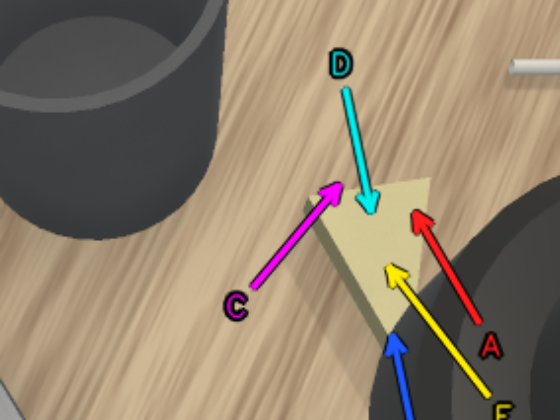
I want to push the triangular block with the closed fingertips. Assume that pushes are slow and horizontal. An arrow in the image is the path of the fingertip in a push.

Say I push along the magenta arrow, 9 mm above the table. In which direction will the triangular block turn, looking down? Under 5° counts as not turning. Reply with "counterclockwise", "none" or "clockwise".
clockwise
